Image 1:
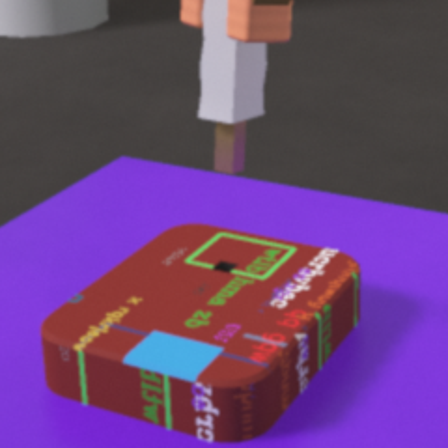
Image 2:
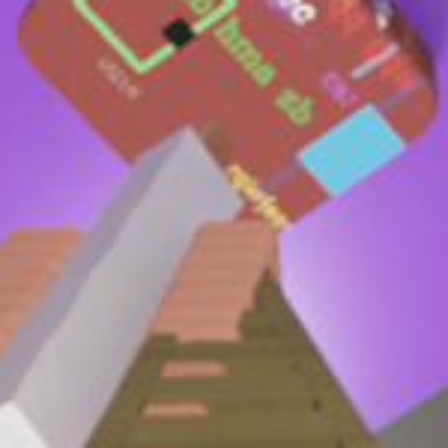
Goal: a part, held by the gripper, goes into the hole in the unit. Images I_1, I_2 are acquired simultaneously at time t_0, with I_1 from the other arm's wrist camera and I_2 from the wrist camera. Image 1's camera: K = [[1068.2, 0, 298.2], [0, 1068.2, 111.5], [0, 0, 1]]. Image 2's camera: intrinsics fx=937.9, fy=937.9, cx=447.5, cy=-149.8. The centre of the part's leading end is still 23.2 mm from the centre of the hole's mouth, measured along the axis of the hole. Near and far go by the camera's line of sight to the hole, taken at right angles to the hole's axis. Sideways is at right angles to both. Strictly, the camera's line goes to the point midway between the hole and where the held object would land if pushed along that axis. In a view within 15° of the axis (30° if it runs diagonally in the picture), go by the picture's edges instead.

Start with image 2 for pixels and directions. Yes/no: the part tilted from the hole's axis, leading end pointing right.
Yes

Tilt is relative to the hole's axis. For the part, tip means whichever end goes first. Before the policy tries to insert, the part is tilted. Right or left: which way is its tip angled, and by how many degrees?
Right, 7 degrees

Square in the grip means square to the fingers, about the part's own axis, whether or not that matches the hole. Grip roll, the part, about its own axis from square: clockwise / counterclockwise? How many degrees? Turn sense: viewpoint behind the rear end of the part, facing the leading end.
Counterclockwise, 30 deg

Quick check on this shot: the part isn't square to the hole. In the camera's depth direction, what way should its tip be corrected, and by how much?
Toward the camera, 5°

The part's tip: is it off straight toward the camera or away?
Away, by 5°.
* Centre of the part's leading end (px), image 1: (228,170)
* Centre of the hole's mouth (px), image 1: (224,266)
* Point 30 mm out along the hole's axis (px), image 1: (219,117)
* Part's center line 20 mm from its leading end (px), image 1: (234,56)
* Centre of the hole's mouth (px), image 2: (178,33)
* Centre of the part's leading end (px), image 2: (214,139)
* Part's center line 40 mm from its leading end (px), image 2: (75,378)
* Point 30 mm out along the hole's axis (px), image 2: (120,157)
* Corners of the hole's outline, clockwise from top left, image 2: (158,31), (180,15), (199,35), (177,51)
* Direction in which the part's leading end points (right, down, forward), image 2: [0.02, -0.15, 0.99]
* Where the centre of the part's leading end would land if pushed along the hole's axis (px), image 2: (243,47)
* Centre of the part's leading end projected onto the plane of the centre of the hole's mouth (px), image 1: (232,289)

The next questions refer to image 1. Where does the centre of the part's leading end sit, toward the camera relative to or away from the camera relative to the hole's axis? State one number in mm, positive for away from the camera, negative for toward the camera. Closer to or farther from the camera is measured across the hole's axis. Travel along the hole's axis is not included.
-9.0

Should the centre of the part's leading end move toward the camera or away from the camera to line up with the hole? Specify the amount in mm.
Away, 9.0 mm
